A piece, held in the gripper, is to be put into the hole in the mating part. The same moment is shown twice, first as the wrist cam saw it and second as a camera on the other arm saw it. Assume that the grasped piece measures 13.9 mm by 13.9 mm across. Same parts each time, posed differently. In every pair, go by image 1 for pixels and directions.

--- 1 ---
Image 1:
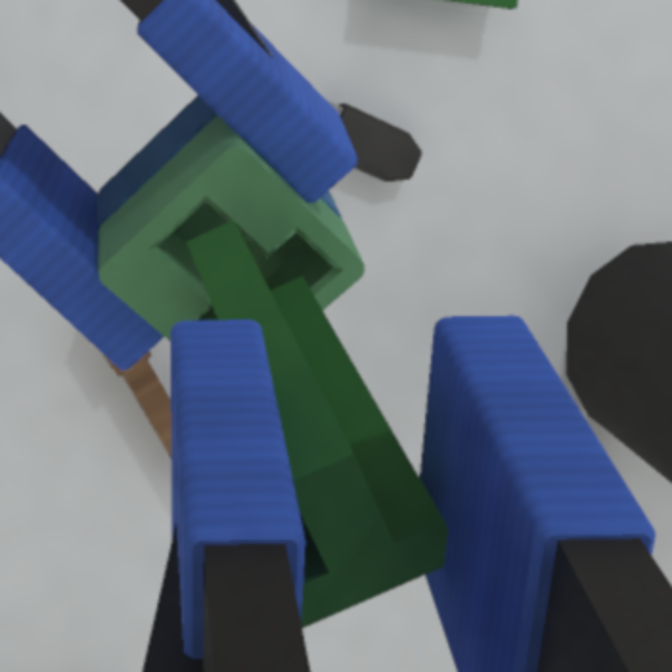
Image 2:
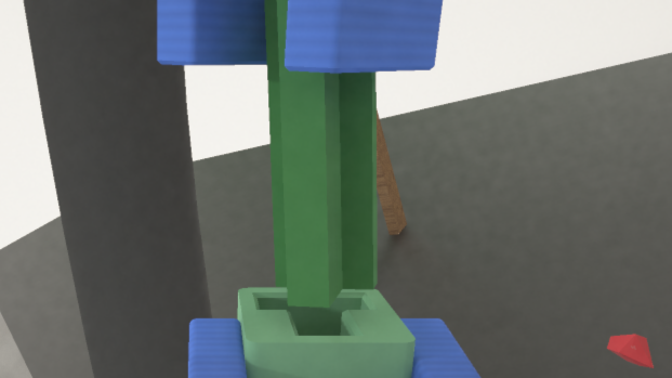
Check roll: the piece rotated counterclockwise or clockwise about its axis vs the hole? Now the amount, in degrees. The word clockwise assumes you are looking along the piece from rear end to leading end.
21° clockwise
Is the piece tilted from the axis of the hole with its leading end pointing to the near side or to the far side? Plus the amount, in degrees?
2° to the near side
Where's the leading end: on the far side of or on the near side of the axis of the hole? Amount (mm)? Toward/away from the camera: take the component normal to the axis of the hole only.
0.2 mm to the near side
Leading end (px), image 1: (234, 283)
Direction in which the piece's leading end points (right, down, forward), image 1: [-0.13, -0.42, 0.90]
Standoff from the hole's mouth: 2.9 mm

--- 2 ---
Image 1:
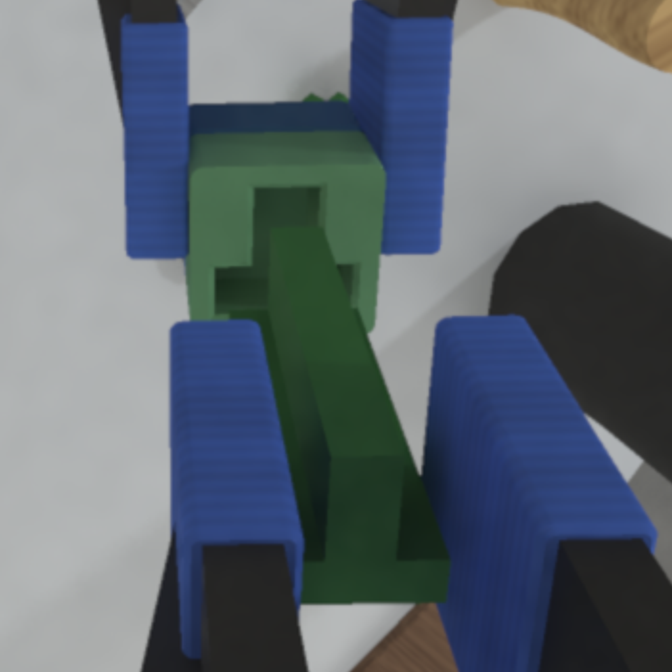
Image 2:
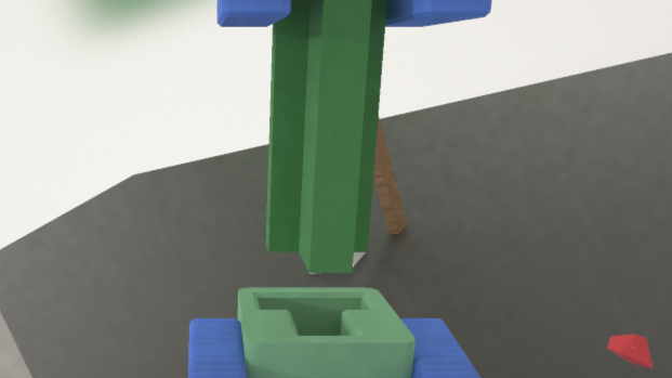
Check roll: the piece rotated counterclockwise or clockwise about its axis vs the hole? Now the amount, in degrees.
0°
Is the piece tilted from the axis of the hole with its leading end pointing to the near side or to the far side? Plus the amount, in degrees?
0°
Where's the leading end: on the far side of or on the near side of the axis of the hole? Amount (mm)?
0.0 mm
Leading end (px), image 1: (294, 286)
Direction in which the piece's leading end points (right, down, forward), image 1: [0.00, -0.41, 0.91]
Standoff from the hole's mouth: 8.0 mm

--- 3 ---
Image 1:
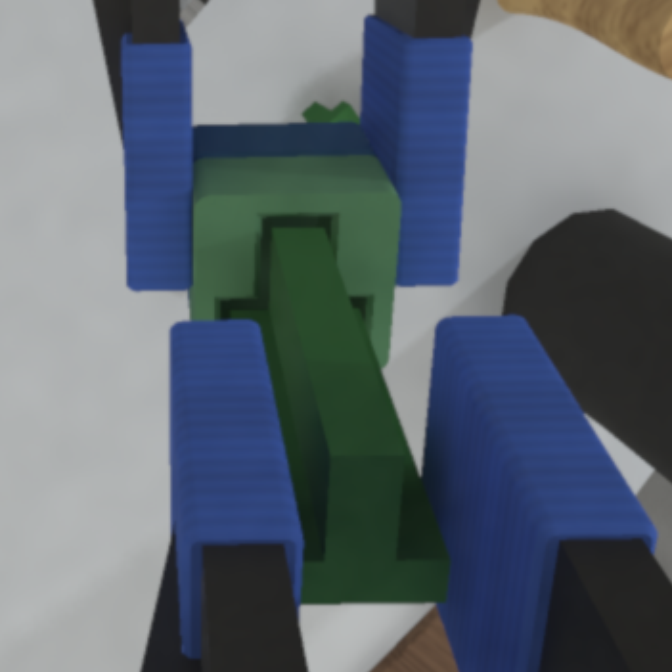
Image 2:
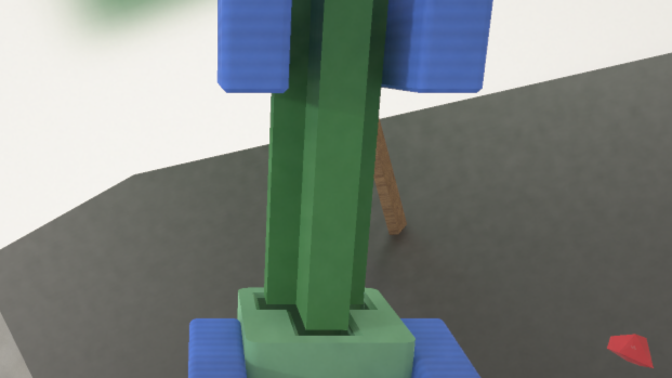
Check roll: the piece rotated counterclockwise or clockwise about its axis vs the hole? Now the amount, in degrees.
0°
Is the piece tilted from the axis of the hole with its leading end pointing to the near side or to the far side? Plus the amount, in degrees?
0°
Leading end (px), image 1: (295, 287)
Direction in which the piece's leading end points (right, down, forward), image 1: [0.01, -0.41, 0.91]
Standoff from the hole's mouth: 0.2 mm

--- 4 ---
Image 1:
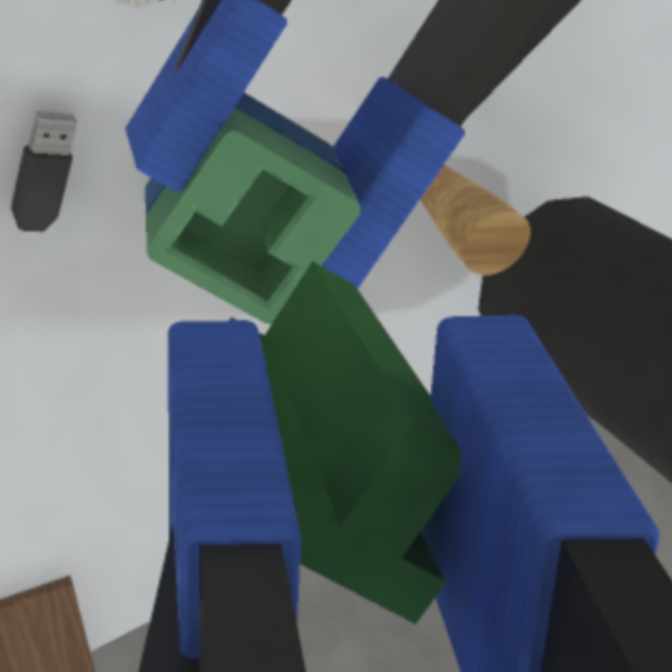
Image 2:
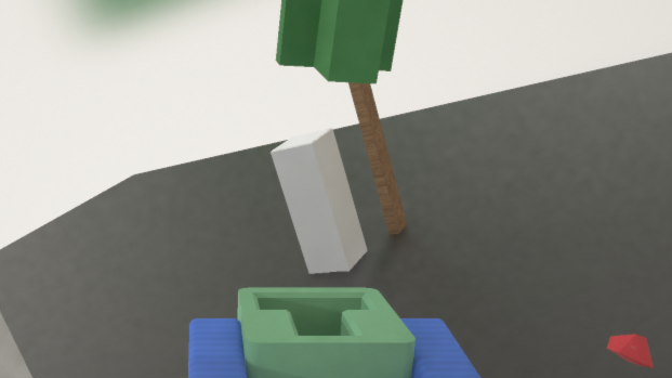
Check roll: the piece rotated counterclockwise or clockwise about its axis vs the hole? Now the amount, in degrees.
1° counterclockwise
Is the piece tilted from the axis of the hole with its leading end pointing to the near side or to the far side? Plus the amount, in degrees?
8° to the far side
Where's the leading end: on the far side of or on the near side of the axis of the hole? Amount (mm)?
2.8 mm to the near side
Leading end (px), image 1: (298, 326)
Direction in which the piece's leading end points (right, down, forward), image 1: [-0.03, -0.27, 0.96]
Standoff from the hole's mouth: 32.2 mm
